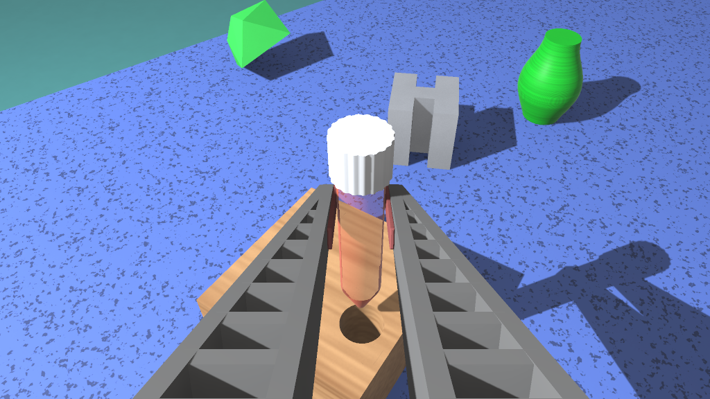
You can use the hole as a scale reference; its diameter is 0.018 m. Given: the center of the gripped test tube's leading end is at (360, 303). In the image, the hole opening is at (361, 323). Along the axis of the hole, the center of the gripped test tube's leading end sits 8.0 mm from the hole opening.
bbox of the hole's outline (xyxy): [339, 303, 384, 343]
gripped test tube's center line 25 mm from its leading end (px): (360, 264)
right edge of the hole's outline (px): (384, 323)
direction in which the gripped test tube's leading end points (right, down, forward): [0.00, 0.71, 0.71]
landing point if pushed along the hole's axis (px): (360, 315)
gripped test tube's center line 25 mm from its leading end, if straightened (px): (360, 264)
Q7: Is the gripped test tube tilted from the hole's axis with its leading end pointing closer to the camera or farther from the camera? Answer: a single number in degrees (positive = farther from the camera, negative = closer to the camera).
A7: 0
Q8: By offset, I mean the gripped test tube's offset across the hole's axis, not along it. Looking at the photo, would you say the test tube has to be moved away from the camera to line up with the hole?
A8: No
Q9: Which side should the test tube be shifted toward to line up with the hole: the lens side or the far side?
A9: the lens side
